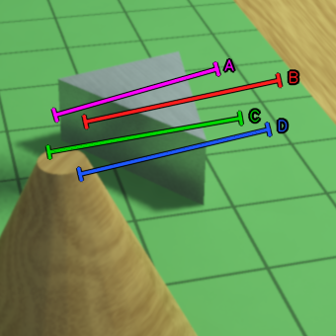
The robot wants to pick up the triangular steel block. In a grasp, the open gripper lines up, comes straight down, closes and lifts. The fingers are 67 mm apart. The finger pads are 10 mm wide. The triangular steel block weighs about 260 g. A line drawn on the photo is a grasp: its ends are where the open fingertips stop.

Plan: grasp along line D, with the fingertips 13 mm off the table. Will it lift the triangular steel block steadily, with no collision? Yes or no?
Yes
